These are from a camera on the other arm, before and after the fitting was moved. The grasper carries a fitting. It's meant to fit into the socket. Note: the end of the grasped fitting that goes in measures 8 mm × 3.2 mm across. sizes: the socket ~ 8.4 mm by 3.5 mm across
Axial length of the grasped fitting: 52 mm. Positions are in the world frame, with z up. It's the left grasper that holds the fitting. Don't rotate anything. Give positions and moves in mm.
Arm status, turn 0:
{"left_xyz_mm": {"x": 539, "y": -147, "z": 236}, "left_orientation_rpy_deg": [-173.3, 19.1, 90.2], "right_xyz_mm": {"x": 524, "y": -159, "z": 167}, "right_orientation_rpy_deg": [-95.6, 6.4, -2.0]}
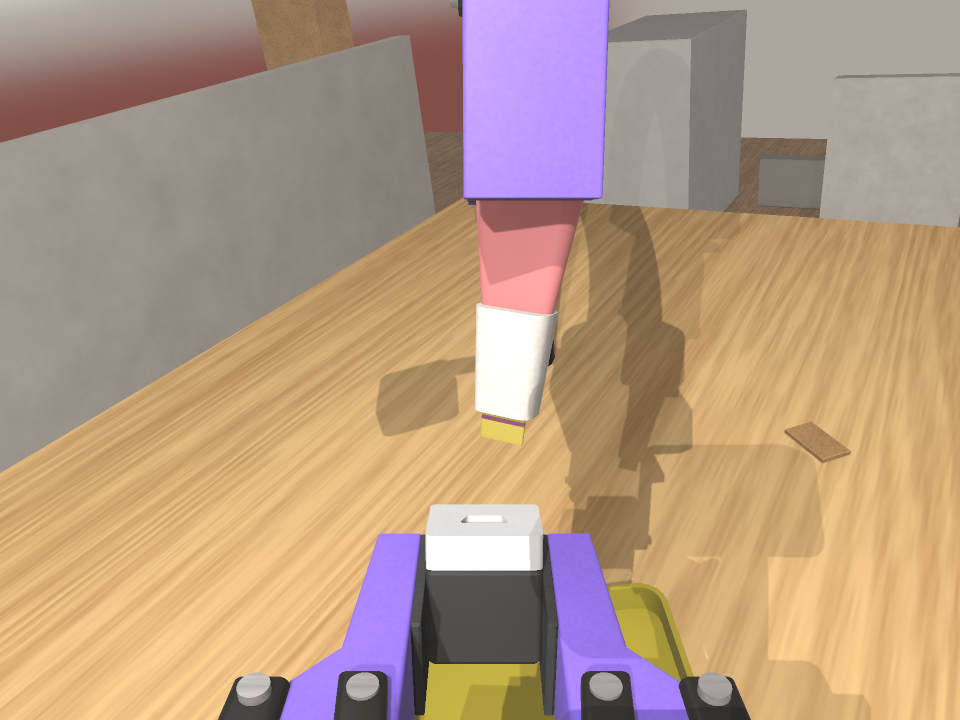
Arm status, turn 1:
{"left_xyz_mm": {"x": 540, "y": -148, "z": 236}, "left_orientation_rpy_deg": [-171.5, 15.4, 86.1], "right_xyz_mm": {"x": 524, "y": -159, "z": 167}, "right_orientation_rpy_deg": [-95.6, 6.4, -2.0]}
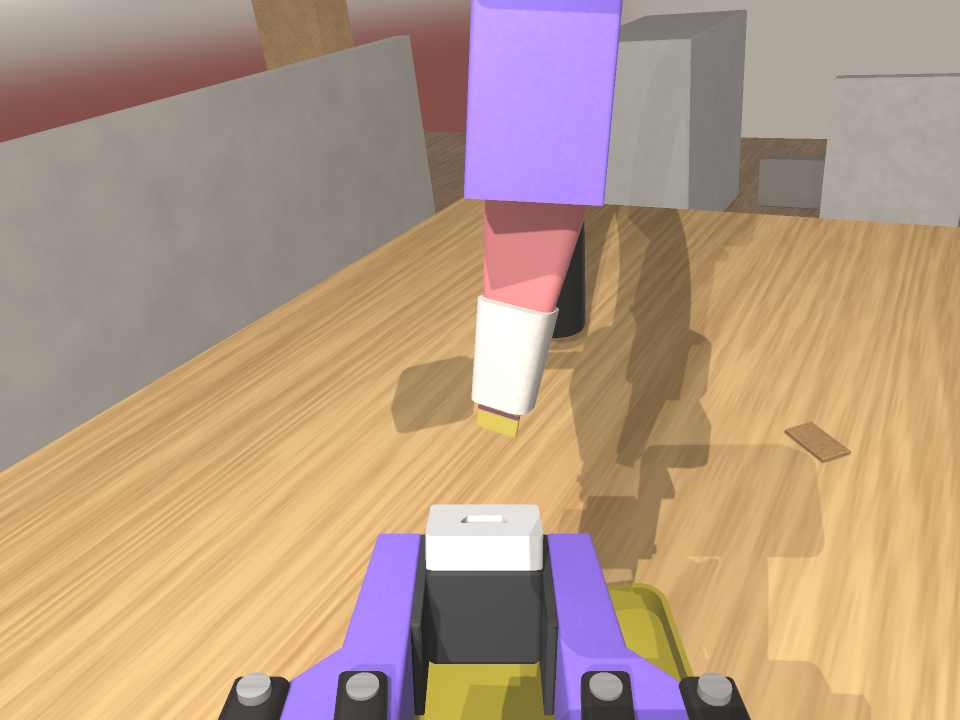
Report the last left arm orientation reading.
[-171.5, 15.4, 86.1]
